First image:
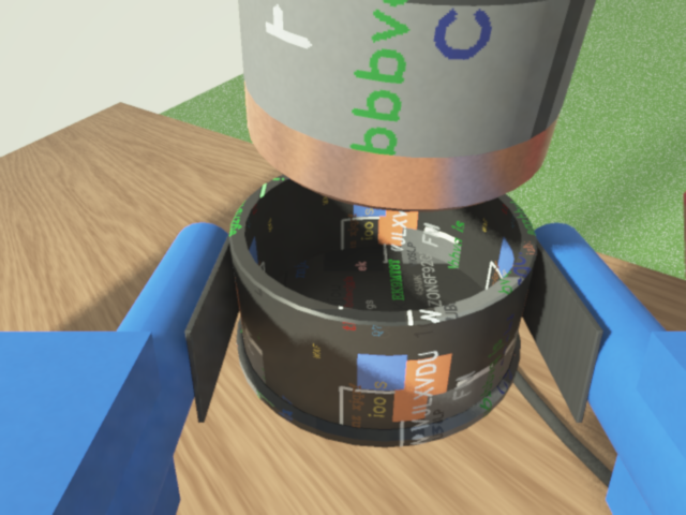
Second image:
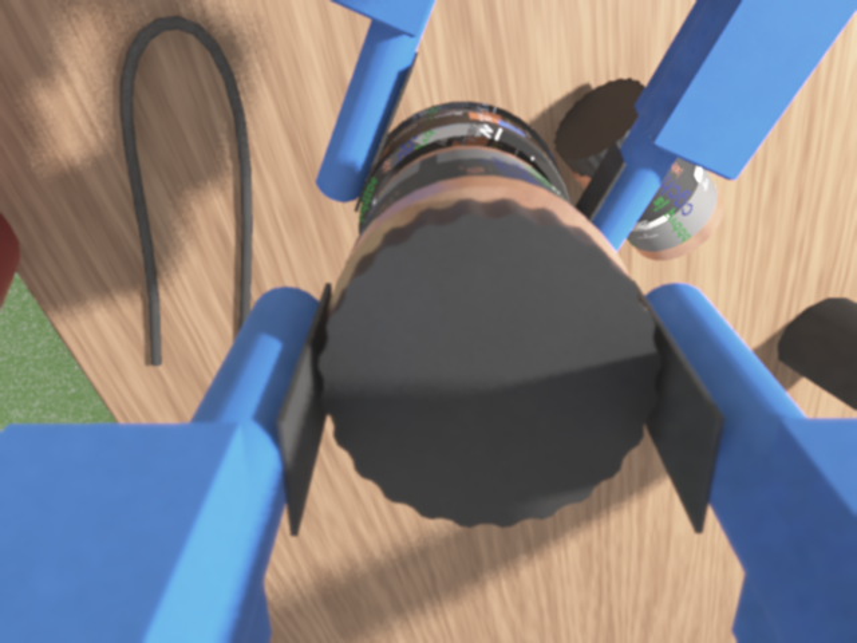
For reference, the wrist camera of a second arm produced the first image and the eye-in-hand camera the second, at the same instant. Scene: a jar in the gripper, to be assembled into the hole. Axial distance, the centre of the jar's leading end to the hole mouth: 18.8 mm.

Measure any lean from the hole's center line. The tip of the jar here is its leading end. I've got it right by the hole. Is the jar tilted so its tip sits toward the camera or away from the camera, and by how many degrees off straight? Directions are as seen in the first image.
Tip away from the camera, 6°

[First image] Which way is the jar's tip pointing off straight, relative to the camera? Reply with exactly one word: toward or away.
away

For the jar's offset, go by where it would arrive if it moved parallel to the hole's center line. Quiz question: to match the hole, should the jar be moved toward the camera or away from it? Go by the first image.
Away from it

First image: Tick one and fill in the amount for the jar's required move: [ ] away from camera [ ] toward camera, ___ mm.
Away from camera, 2.0 mm
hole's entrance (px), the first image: [381, 221]
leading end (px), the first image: [395, 131]
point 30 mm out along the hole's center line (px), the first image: [388, 57]
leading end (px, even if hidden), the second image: [466, 248]
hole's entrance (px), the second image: [465, 233]
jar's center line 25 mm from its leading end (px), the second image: [471, 276]
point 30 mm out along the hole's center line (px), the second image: [470, 276]
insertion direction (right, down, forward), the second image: [0.00, -0.42, 0.91]
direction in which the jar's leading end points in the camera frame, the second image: [0.01, -0.32, 0.95]
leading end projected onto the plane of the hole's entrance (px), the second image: [463, 223]
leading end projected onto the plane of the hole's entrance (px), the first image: [390, 228]
